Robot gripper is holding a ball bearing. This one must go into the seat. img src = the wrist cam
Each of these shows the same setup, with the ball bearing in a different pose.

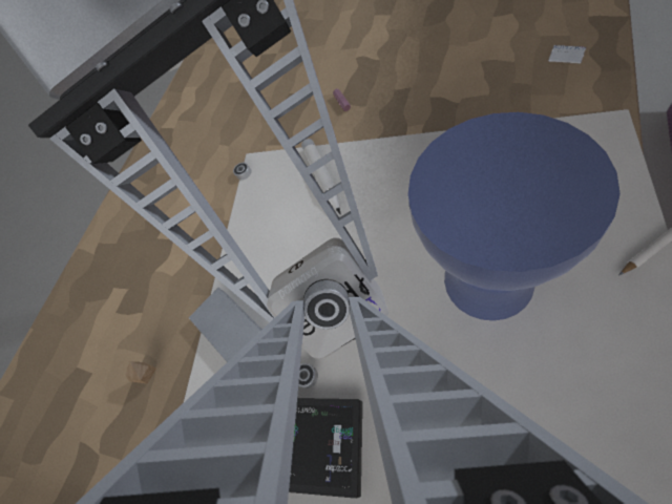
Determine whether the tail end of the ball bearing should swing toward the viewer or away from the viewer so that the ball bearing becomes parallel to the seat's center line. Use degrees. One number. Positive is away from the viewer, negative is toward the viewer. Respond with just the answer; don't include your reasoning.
0.0

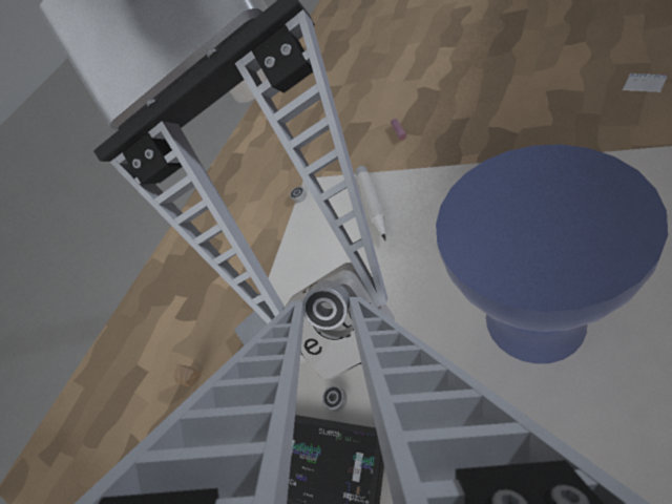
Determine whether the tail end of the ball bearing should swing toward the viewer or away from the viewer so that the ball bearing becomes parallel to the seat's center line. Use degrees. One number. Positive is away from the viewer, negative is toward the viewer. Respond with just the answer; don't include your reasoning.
+0.7

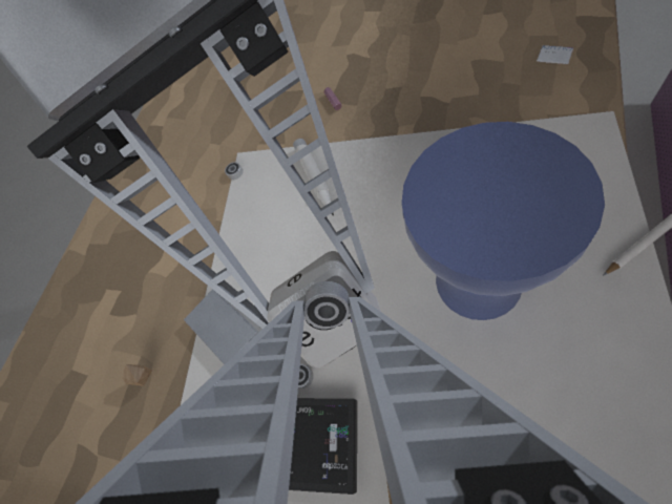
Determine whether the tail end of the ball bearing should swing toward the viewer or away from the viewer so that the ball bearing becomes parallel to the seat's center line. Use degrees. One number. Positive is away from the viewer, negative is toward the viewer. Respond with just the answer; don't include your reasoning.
-8.9

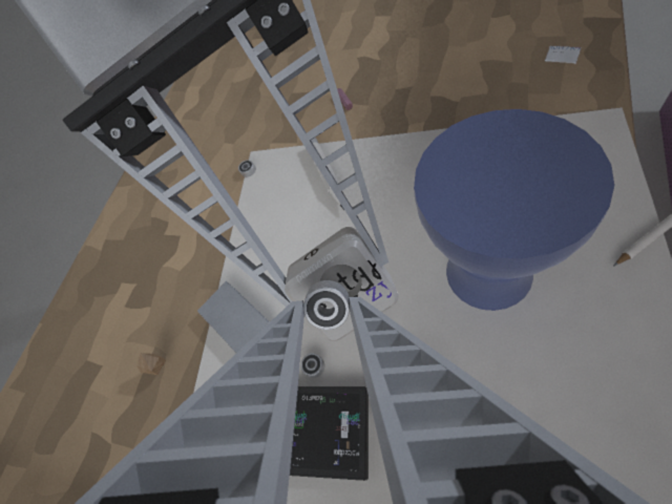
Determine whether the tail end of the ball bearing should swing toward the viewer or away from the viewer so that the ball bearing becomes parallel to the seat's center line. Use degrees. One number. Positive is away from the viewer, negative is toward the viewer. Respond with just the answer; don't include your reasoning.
+5.9

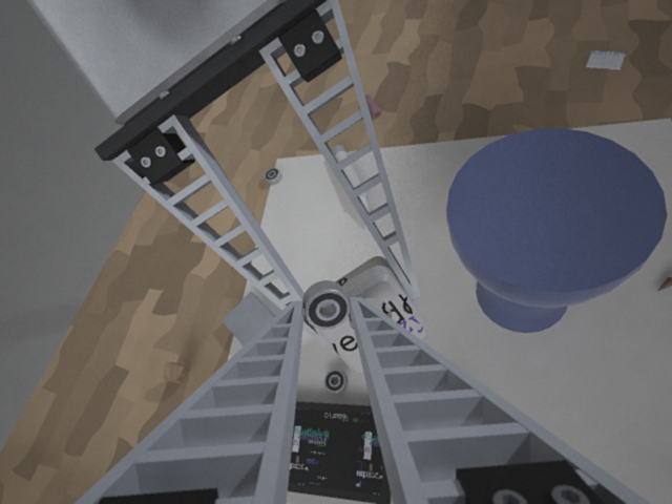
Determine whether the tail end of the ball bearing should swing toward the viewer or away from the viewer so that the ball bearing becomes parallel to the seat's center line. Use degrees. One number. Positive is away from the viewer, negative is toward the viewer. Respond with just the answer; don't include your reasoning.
-1.3
